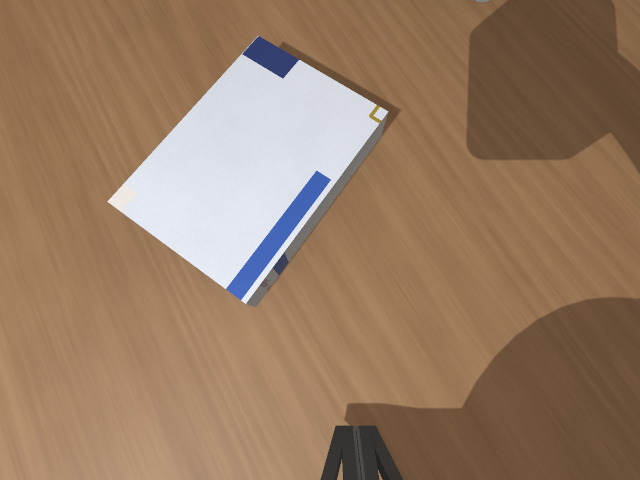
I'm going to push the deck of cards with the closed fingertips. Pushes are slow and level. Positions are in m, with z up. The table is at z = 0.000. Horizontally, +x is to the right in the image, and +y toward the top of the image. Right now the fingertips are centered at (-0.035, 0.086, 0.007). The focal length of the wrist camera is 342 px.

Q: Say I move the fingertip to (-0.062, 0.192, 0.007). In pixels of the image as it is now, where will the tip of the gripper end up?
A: (275, 121)

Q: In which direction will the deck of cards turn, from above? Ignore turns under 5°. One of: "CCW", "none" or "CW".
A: CCW
